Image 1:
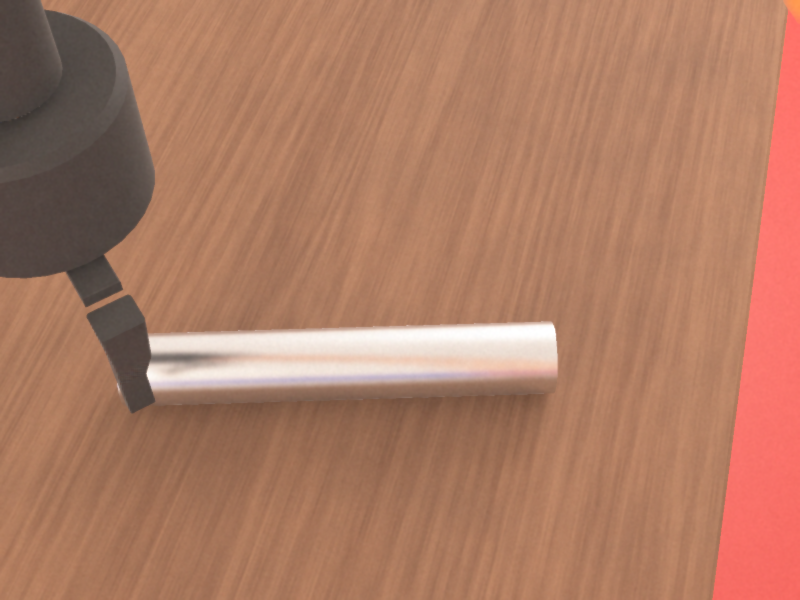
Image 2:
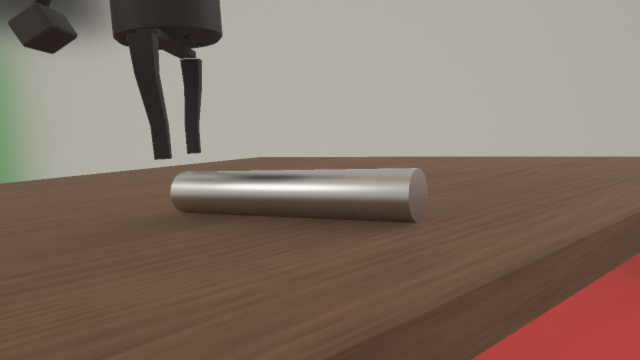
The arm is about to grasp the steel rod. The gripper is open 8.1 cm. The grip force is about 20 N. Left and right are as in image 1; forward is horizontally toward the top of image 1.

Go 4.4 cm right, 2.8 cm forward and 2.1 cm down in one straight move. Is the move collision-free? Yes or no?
No
